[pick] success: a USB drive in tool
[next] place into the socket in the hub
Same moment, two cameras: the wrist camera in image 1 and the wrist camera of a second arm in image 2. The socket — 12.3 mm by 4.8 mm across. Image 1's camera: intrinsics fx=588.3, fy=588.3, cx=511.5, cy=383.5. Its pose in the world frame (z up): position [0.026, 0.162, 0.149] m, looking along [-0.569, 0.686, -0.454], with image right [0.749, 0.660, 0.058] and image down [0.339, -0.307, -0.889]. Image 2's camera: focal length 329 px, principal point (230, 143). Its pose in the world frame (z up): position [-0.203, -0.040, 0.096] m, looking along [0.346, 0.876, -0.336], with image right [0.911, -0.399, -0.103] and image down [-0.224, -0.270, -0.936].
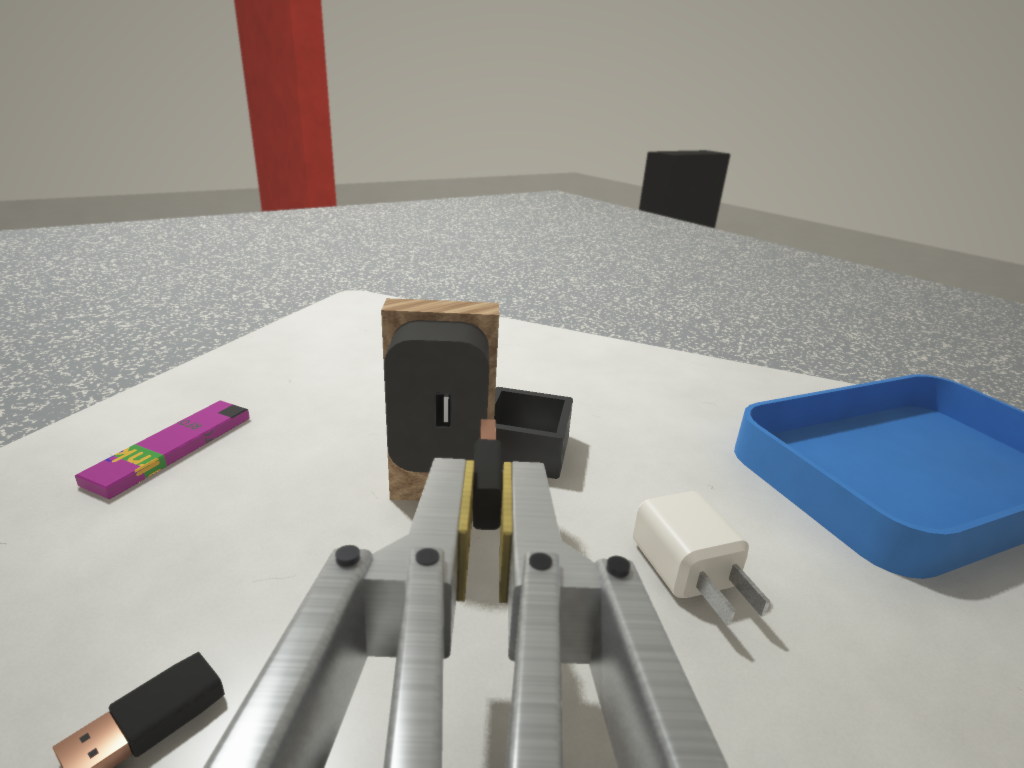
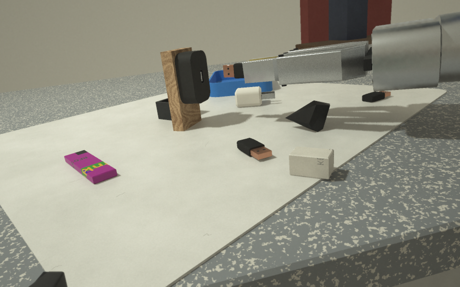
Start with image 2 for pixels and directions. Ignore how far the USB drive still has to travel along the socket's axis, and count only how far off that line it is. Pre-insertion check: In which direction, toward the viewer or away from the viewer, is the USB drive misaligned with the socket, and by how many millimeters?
Away from the viewer, 14 mm
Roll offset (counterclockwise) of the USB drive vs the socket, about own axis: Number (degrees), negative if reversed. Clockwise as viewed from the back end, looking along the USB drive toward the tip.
0
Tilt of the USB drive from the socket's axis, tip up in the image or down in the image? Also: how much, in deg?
1° up
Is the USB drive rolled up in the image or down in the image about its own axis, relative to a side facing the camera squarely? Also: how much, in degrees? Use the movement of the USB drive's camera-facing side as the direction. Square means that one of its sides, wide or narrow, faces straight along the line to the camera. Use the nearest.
Unclear from this view: somewhere between 22° up and 17° down. A closer look or another angle would help.
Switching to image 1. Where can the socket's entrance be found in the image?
(443, 410)
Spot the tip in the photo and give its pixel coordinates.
(487, 435)
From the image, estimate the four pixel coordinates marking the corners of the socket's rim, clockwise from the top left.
(435, 394), (450, 394), (450, 426), (435, 426)
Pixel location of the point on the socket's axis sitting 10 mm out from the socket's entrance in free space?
(441, 426)
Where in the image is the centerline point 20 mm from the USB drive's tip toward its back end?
(487, 476)
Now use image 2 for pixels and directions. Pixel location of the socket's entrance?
(201, 76)
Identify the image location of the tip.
(224, 71)
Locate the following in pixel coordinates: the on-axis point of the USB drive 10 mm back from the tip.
(233, 70)
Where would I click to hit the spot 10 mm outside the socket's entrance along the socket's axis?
(210, 76)
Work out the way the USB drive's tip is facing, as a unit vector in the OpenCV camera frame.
[-0.92, -0.06, 0.39]
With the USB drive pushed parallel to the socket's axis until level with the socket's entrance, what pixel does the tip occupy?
(207, 71)
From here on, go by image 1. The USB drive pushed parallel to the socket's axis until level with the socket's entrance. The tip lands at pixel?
(487, 406)
